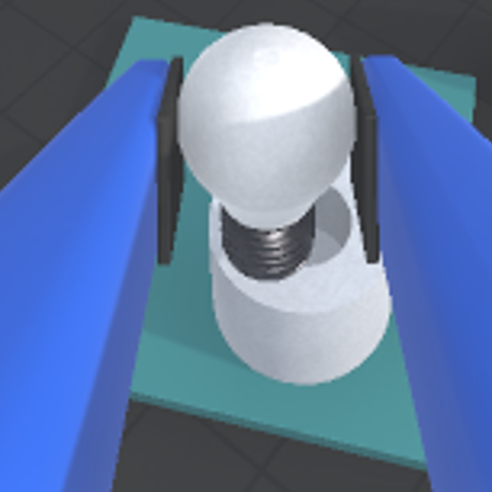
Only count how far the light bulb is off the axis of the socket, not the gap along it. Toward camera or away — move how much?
6.2 mm away from the camera.
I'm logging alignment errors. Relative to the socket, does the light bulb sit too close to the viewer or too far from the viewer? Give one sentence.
It sits too close to the viewer.
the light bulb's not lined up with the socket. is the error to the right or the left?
to the left
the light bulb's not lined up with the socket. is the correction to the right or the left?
to the right
